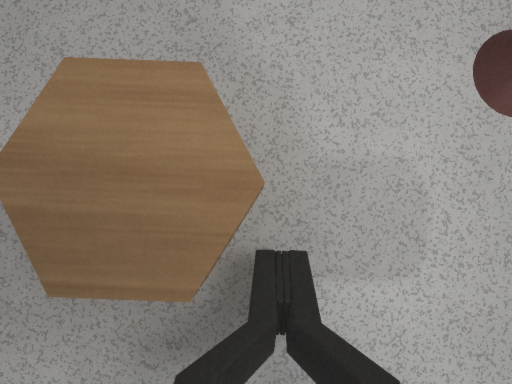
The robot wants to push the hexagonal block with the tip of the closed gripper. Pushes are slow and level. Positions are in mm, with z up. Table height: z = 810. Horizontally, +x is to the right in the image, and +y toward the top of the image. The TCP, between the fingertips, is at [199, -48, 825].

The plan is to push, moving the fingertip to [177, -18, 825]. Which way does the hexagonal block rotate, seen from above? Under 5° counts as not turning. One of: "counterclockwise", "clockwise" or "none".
counterclockwise
